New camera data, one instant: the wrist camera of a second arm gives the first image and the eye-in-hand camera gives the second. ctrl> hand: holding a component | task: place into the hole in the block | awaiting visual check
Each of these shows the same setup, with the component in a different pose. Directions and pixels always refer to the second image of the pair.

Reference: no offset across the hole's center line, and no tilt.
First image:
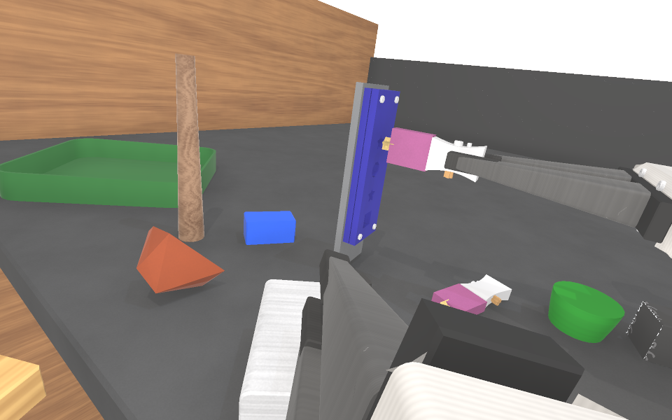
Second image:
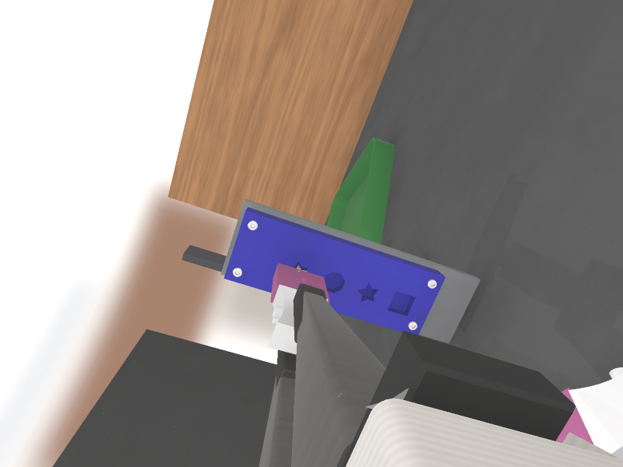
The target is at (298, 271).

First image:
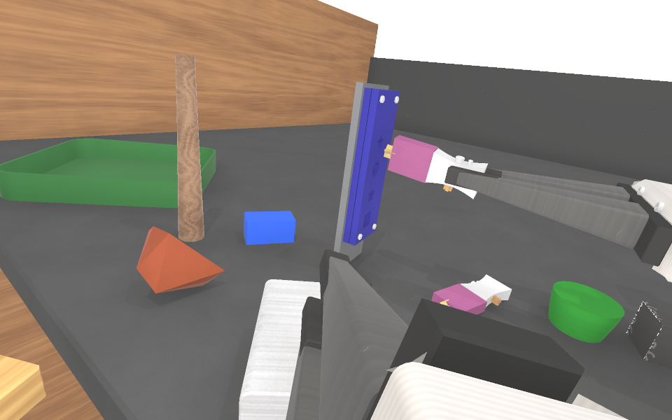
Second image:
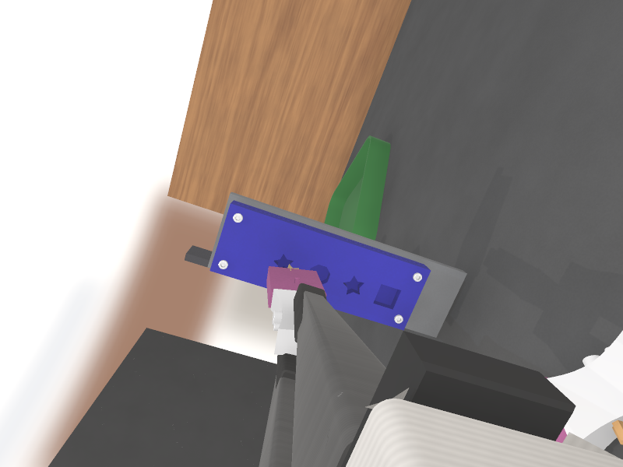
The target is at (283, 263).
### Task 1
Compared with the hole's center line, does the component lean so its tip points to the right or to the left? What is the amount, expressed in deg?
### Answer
5 degrees left

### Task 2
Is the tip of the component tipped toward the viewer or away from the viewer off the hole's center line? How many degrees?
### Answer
1 degree toward

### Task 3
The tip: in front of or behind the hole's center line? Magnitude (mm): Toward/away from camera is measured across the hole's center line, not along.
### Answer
2 mm behind
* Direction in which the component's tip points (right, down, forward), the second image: [-0.15, -0.27, 0.95]

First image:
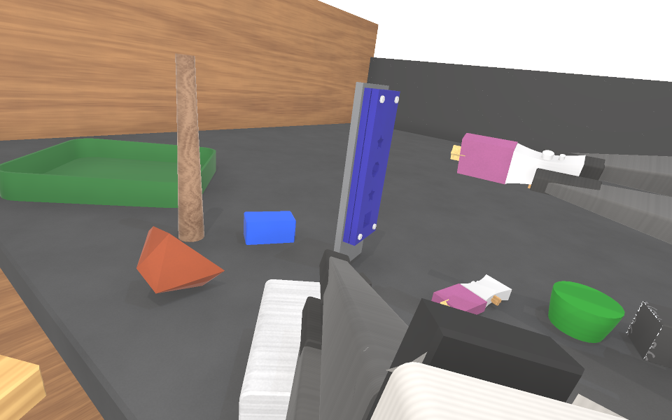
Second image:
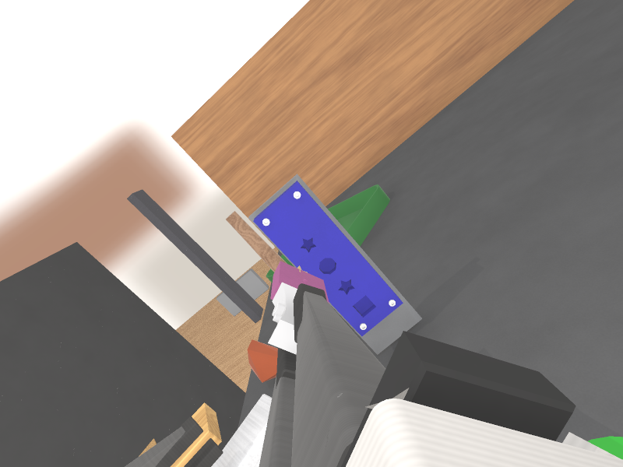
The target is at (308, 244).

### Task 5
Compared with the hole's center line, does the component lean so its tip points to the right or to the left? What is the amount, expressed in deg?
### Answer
2 degrees right

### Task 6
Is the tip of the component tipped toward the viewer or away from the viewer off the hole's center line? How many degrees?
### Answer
1 degree toward
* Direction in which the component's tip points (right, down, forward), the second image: [-0.06, -0.25, 0.97]
